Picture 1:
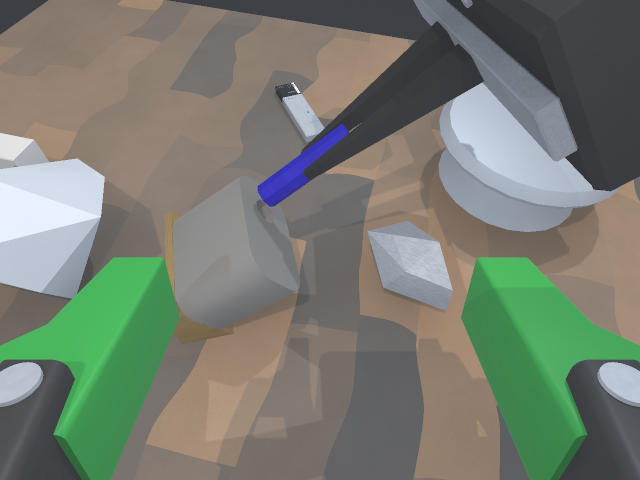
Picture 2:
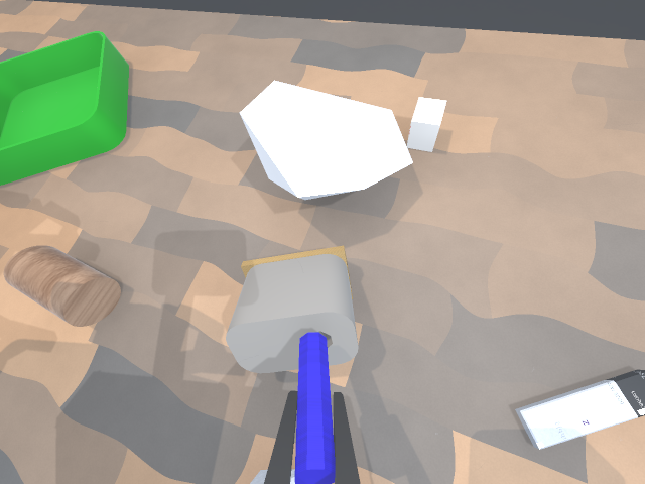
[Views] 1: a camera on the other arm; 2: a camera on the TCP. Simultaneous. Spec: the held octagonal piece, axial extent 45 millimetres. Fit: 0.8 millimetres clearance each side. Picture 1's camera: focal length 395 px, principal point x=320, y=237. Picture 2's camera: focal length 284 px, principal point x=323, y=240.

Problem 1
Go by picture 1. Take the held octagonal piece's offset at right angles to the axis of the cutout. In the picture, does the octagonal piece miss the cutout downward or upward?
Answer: It misses upward in the picture.
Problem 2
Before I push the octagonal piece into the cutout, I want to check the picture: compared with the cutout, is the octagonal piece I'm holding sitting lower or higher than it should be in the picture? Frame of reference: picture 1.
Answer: higher
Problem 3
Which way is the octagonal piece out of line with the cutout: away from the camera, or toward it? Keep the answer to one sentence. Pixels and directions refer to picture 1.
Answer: It is out of line toward the camera.
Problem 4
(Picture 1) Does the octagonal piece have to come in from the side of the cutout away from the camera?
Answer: No
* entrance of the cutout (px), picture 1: x=265, y=211
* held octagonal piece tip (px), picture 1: x=265, y=196
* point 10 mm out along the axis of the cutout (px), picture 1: x=282, y=200
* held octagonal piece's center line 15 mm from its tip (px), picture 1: x=292, y=177
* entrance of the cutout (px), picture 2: x=317, y=341
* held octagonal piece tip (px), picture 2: x=313, y=341
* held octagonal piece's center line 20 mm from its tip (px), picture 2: x=313, y=389
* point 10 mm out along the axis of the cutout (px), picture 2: x=317, y=361
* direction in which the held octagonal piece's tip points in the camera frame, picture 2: [-0.05, -0.49, 0.87]
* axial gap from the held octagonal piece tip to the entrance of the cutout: 7 mm
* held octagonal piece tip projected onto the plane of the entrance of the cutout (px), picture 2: x=313, y=328
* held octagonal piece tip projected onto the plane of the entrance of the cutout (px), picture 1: x=254, y=203
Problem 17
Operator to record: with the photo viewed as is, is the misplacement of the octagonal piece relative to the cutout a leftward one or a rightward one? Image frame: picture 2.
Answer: Leftward
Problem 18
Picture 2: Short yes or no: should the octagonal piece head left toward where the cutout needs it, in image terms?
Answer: No
